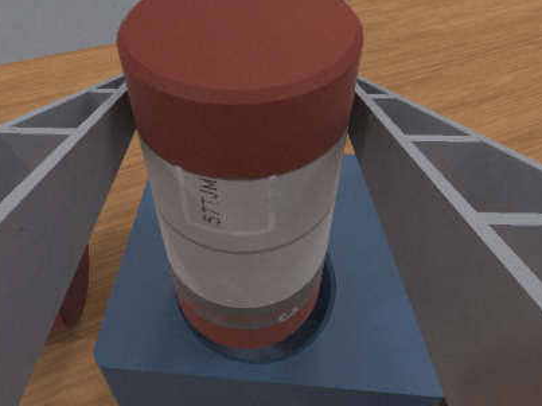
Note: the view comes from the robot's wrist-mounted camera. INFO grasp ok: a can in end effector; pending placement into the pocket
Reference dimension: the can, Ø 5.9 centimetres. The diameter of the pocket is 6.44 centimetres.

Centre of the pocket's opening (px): (255, 274)
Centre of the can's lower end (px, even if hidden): (247, 272)
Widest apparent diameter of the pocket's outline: 152 px
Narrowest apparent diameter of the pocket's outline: 146 px
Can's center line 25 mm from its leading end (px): (246, 238)
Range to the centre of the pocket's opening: 20.4 cm
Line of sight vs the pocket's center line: 28°
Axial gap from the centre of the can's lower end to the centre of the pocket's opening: 0.74 cm
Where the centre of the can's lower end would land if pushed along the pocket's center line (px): (247, 281)
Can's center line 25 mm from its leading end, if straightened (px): (248, 238)
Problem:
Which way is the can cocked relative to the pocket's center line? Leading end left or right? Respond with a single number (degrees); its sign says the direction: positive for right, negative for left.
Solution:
2
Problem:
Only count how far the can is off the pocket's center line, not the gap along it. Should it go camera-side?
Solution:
No.
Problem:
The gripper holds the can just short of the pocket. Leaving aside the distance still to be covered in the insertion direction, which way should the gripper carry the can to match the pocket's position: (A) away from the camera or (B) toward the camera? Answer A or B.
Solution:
A
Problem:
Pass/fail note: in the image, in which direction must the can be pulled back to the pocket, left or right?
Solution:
Right
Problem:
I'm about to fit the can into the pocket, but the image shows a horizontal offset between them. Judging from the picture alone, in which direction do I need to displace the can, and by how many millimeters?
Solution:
Right, 3.5 mm.
